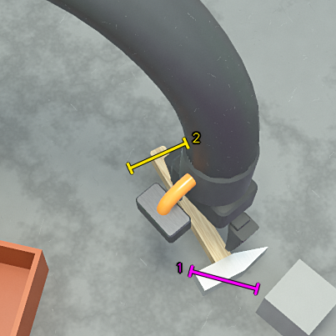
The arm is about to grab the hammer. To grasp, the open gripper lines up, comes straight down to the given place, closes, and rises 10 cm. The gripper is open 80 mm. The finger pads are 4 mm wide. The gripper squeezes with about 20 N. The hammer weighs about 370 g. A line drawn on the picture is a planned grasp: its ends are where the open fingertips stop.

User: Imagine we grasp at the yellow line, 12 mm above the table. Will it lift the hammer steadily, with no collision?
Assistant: No.
